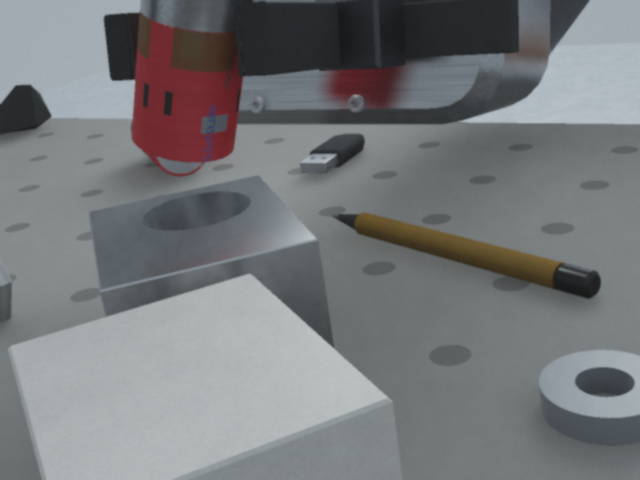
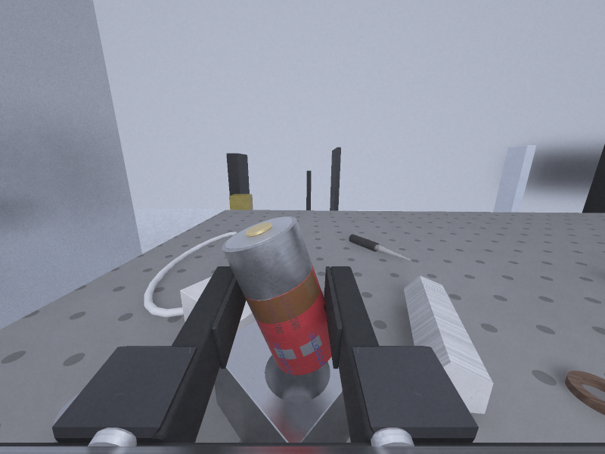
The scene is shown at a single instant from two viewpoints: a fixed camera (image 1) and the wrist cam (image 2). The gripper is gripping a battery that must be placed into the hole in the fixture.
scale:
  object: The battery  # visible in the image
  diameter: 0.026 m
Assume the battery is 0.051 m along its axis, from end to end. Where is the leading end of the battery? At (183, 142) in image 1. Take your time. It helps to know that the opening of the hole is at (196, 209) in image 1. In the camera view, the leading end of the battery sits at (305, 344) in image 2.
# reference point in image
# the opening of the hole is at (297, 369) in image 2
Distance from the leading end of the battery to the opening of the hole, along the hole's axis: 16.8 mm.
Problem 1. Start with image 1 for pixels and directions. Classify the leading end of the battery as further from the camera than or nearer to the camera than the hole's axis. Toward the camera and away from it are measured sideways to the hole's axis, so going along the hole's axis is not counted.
further
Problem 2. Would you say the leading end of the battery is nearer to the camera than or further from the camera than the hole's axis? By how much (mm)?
further, 5.1 mm
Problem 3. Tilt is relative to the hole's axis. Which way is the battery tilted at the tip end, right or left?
Left
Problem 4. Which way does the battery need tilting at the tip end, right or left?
Right
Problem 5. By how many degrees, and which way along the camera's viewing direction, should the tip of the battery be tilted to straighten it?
10° toward the camera
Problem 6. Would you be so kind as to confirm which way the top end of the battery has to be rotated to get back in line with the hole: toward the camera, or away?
Away
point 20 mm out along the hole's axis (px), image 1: (181, 134)
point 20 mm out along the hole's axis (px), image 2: (297, 330)
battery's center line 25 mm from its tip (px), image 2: (284, 292)
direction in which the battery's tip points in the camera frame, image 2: [0.32, 0.91, 0.28]
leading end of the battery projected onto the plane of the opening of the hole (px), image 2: (305, 377)
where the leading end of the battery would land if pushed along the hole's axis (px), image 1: (195, 204)
